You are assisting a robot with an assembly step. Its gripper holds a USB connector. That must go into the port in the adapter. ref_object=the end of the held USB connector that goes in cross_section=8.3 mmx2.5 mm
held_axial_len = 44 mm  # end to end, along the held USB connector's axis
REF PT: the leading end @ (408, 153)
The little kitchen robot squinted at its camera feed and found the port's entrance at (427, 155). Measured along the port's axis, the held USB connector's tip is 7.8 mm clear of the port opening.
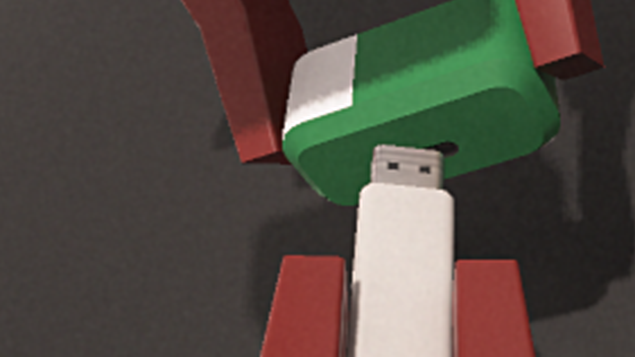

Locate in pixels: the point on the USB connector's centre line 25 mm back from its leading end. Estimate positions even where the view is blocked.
(399, 337)

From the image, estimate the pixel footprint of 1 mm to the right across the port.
7.8

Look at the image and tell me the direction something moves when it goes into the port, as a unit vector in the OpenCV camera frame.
[0.03, -0.68, 0.74]

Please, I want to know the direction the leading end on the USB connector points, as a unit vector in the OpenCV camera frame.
[0.05, -0.67, 0.74]

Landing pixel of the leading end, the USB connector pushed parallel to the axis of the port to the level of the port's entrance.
(409, 106)

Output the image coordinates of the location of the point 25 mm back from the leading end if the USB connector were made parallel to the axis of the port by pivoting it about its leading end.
(403, 338)

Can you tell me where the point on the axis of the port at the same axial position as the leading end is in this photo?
(426, 202)

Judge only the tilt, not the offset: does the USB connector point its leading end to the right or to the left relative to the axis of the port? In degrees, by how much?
Right, 1°

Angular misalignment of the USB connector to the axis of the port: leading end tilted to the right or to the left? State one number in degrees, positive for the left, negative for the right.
-1

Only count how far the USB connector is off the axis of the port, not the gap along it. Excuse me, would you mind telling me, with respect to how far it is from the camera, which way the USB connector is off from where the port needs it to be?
Too near the camera

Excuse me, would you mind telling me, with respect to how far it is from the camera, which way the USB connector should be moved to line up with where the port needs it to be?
Farther from the camera

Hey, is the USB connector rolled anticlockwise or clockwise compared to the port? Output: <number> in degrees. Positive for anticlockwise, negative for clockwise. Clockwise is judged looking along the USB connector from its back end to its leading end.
-33

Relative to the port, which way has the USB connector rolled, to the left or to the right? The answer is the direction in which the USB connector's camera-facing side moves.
Right
